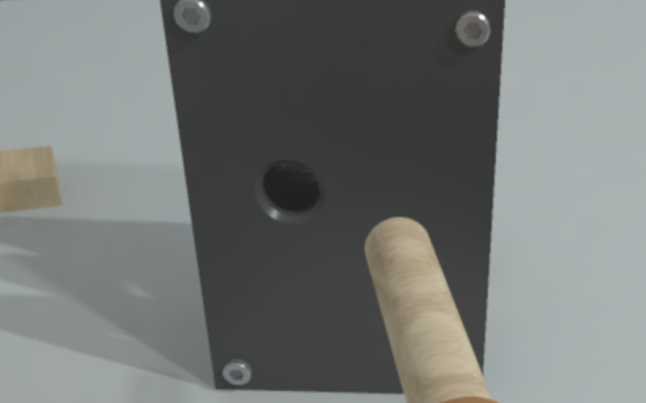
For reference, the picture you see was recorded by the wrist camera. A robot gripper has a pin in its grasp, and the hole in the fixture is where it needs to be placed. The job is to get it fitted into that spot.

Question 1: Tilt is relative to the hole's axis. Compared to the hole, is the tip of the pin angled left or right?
Left.
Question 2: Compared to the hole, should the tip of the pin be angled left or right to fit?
Right.
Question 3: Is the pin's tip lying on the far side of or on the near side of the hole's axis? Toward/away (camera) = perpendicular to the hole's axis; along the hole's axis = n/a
near side
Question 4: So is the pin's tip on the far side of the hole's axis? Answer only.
no
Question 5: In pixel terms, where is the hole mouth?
(289, 192)
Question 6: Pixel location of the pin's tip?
(397, 247)
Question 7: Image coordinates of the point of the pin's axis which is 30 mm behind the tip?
(434, 359)
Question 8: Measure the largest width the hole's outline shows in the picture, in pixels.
60 px
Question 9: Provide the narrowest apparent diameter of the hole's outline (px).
51 px
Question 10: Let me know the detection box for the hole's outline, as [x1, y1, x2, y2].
[260, 165, 318, 218]
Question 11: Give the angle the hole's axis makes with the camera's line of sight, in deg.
27°
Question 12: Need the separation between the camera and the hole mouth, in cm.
20.1 cm
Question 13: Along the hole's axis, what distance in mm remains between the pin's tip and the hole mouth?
45.1 mm
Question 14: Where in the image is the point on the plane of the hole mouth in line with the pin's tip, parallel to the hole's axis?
(409, 130)
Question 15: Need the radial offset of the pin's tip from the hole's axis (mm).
26.8 mm
